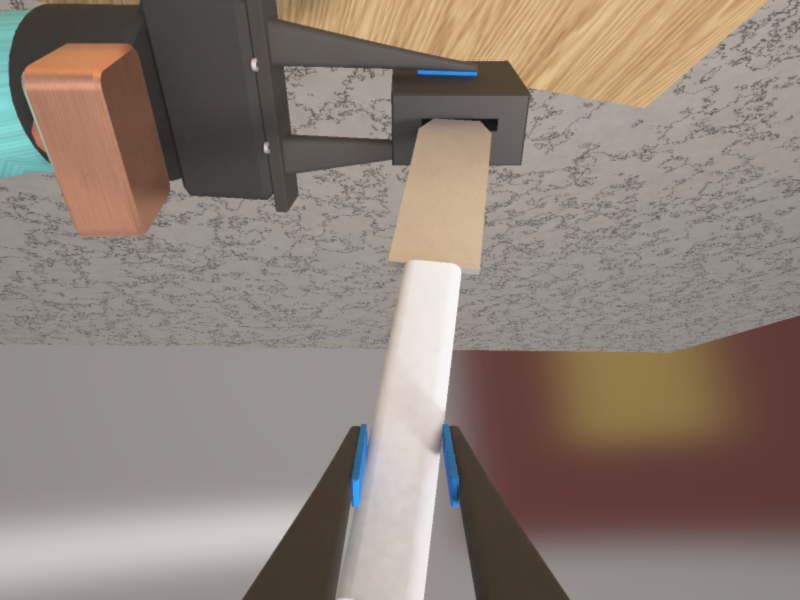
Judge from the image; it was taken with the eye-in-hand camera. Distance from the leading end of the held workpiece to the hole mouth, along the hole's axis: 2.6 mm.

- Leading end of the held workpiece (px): (456, 121)
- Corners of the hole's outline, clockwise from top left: (421, 118), (498, 118), (497, 131), (421, 131)
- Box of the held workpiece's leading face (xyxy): [434, 118, 479, 123]
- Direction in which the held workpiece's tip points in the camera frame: [0.15, -0.76, 0.63]
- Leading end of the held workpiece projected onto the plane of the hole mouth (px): (456, 119)
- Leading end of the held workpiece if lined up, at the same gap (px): (460, 127)

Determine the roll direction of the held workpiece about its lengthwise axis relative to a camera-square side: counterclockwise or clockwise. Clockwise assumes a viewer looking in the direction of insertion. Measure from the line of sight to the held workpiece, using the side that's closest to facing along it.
Counterclockwise

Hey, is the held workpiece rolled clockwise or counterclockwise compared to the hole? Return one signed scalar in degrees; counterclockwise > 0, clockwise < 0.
0

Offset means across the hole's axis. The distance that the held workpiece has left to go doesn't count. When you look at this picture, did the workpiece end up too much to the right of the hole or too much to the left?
left

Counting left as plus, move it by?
-0.6 mm

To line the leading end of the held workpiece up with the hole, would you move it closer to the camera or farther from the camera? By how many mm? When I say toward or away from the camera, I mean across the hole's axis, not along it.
2.5 mm farther

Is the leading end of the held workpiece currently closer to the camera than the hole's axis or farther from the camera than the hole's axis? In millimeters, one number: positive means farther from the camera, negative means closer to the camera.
-2.5

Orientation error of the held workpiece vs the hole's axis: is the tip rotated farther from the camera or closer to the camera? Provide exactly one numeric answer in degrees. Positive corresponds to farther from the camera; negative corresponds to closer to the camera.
-12
